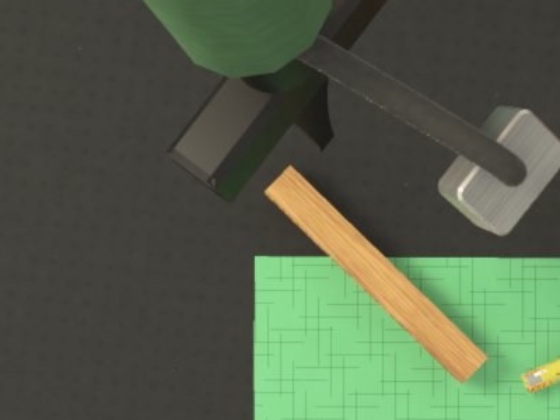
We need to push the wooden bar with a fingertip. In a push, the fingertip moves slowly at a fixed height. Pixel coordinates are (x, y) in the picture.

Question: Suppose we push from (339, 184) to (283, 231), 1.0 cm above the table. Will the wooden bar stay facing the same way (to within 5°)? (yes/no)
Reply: no
